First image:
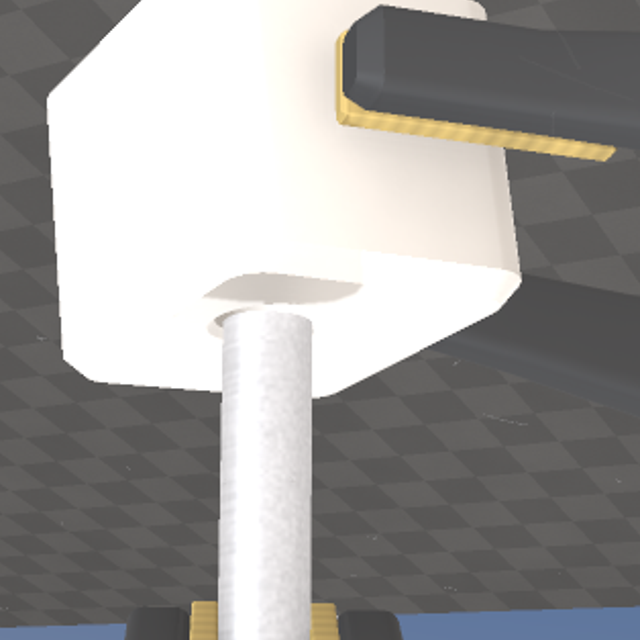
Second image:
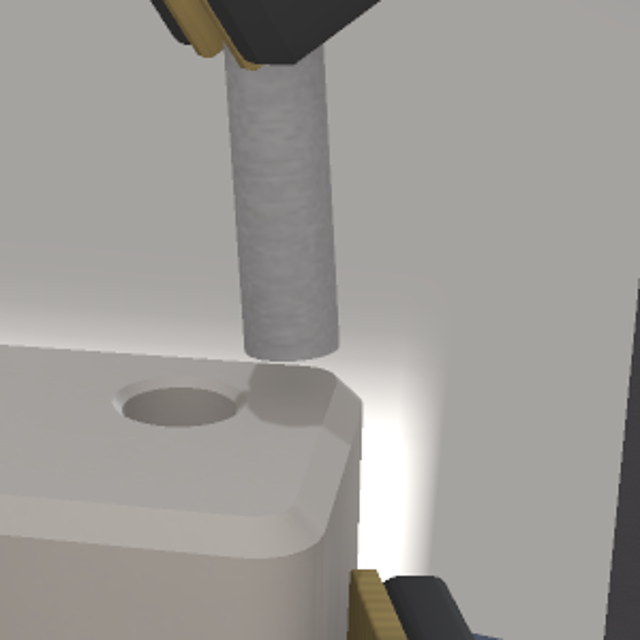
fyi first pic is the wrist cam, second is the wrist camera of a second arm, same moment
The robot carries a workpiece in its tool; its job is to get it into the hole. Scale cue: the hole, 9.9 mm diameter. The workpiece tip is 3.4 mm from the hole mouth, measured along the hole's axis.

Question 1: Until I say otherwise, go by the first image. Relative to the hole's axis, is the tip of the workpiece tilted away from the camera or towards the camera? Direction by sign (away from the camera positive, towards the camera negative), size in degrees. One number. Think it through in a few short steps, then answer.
Tip at (267,323)
20 mm back along its center line: (265,539)
If it were straight, that would be at (287,537)
The difference has a component of 1.5 px away from the camera
At about 2.16 px/mm, that's 1.5 / 2.16 = 0.7 mm
Its rear end leans asin(0.7 / 20) = 2° that way, so its tip points towards the camera
Answer: -2

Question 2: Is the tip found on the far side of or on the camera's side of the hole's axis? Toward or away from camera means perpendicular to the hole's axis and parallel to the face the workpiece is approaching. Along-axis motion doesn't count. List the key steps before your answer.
The first image: tip at (267,323), hole at (265,323)
The second image: tip at (292,347), hole at (179,400)
Let g be the gap along the axis, d the offset away from the first image's camera, and s the offset to the right in the first image
s ≈ 0.2 mm
In the first image it looks 0.0 mm out along the axis: 0.95 g + 0.31 d = 0.0
In the second image it looks 9.8 mm across the axis (right is positive): -0.93 d + 0.36 s = 9.8
Solving: g = 3.4 mm, d = -10.5 mm
Answer: Camera's side

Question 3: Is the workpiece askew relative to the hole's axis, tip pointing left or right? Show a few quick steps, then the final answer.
Tip at (267,323)
20 mm back along its center line: (265,539)
If it were straight, that would be at (287,537)
The difference has a component of 22.9 px left
At about 11.2 px/mm, that's 22.9 / 11.2 = 2.0 mm
Its rear end leans asin(2.0 / 20) = 6° that way, so its tip points right
Answer: Right
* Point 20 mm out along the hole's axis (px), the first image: (283,523)
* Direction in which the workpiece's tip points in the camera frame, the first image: [0.01, -0.98, 0.21]
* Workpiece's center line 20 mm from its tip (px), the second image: (278,118)
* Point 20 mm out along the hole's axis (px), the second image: (177,175)
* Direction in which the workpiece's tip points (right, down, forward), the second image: [0.09, 0.95, 0.29]
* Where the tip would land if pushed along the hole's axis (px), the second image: (291,384)
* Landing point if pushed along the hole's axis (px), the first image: (264,288)
